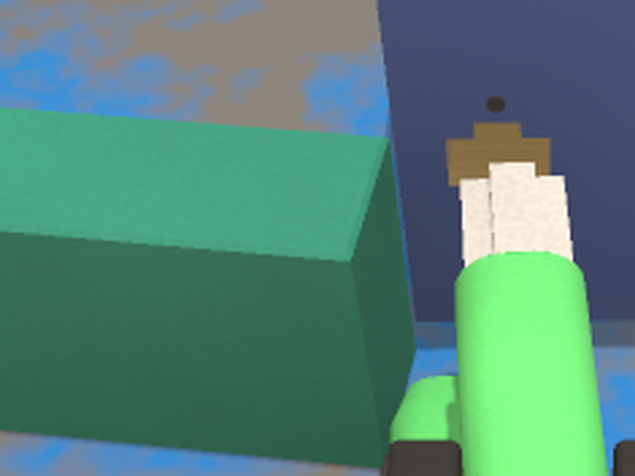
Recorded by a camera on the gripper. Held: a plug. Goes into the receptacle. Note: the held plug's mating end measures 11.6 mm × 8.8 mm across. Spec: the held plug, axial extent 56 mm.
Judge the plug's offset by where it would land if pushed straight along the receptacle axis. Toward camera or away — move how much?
1.1 mm toward the camera.

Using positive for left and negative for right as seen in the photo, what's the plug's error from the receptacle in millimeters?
-1.7 mm

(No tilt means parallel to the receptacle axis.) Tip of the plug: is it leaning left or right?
Left.
